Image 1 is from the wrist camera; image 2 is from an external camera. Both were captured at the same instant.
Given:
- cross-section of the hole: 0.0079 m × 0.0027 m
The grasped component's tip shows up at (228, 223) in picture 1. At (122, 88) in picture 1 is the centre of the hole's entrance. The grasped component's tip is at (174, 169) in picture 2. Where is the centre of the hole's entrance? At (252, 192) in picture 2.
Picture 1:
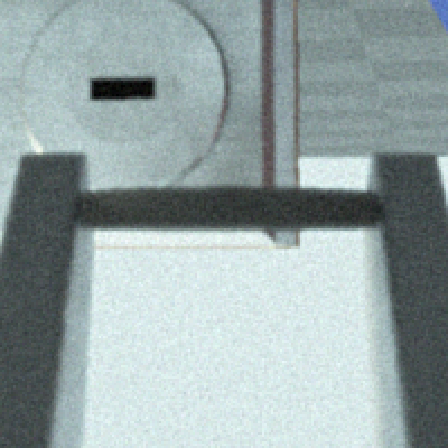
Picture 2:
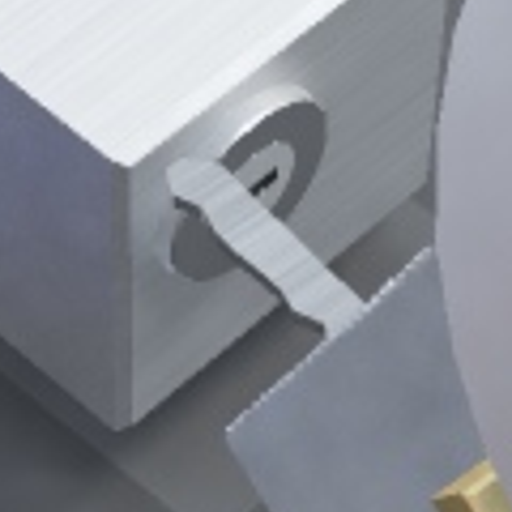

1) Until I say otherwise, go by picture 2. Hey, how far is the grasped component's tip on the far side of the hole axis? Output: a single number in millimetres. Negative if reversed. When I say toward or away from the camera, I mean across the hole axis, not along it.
-19.8
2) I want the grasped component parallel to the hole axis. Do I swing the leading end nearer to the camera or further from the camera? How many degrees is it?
3 degrees nearer
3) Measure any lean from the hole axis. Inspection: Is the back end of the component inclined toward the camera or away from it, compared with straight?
The back end is inclined 3° toward the camera.
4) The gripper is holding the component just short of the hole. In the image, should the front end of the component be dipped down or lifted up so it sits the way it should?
down
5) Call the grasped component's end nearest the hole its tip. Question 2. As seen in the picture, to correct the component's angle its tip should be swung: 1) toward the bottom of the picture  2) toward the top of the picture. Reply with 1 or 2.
1
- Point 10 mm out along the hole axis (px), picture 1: (107, 79)
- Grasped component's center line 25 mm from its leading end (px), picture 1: (228, 217)
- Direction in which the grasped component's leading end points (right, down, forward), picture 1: [0.00, 0.19, 0.98]
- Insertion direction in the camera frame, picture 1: [0.11, 0.19, 0.98]
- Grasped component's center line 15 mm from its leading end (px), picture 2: (266, 259)
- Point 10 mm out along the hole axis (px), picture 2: (318, 243)
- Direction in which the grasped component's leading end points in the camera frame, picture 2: [-0.65, -0.63, 0.42]
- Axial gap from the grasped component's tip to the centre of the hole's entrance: 0.3 mm
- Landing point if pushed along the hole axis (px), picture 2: (172, 167)
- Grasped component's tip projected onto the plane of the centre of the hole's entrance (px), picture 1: (228, 223)
